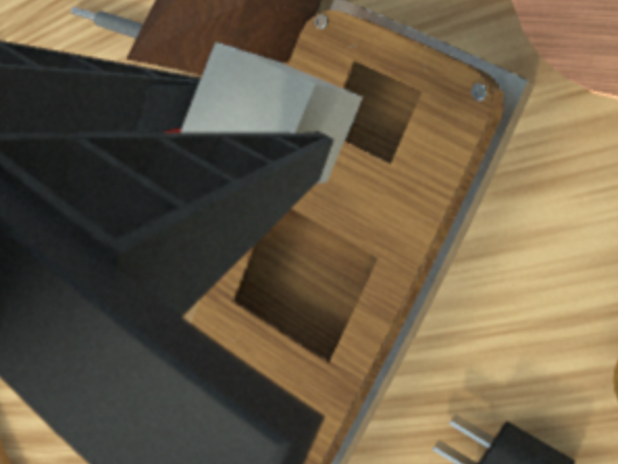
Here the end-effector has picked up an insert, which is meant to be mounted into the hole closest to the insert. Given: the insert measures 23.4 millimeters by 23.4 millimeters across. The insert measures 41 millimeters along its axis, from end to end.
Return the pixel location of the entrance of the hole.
(371, 112)
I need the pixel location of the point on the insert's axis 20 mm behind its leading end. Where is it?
(277, 119)
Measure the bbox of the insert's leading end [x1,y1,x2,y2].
[248, 63, 362, 181]
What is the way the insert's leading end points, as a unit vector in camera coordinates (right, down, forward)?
[0.29, -0.05, 0.96]
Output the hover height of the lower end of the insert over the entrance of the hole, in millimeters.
37.6
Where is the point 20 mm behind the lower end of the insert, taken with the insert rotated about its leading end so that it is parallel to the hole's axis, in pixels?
(265, 123)
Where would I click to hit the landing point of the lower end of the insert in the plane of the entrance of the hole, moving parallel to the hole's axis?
(360, 120)
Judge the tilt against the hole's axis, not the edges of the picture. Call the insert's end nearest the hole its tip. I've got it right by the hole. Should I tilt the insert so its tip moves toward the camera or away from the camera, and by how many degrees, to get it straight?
Tip toward the camera, 9°
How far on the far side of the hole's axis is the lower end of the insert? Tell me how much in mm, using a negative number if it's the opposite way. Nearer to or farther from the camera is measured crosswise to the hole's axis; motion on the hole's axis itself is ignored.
+3.9
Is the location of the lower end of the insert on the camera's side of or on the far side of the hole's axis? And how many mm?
3.9 mm to the far side
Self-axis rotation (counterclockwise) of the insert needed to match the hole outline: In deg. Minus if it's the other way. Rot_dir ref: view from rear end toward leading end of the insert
-2
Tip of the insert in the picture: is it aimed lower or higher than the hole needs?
lower
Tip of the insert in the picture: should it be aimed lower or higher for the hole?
higher
